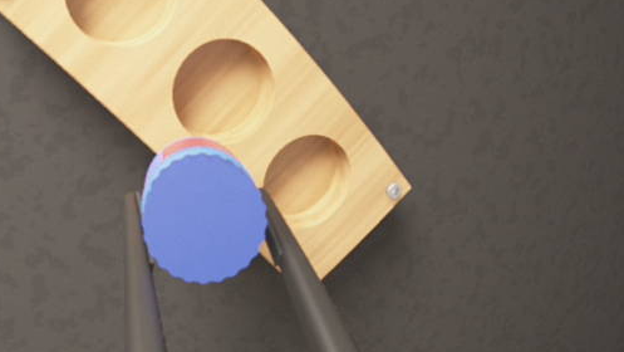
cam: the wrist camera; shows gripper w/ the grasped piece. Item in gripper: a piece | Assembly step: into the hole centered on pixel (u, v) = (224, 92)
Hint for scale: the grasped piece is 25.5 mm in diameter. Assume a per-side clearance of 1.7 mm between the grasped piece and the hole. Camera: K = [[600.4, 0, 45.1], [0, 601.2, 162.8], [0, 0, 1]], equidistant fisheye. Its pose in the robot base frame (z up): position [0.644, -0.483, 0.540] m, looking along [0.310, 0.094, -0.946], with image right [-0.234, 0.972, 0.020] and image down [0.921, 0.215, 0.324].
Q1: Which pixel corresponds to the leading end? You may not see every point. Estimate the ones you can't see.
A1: (194, 185)
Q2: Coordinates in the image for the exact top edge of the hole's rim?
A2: (228, 38)
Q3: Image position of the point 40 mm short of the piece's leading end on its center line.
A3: (204, 221)
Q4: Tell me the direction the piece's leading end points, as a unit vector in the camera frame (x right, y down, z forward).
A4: [0.20, -0.14, 0.97]
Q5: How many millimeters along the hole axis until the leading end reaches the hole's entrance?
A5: 9.1 mm
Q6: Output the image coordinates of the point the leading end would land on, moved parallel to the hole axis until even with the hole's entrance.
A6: (186, 173)
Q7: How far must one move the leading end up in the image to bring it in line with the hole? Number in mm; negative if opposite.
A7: 22.6
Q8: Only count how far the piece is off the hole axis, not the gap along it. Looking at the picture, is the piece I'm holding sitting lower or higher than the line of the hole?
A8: lower
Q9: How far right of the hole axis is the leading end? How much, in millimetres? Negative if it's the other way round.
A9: -9.0
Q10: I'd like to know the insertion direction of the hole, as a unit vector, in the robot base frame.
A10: [0.00, 0.00, -1.00]
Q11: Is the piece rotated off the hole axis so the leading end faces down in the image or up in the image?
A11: down
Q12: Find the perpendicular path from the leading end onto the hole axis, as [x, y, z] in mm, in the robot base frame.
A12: [-24.1, 3.4, 0.0]
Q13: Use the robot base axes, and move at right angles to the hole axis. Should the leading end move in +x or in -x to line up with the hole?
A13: -x
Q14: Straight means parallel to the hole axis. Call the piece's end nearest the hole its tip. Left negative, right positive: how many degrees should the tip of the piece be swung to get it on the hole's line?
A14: -12°
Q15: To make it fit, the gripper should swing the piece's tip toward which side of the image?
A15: Left
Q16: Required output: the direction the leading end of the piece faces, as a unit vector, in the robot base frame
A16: [0.13, 0.25, -0.96]
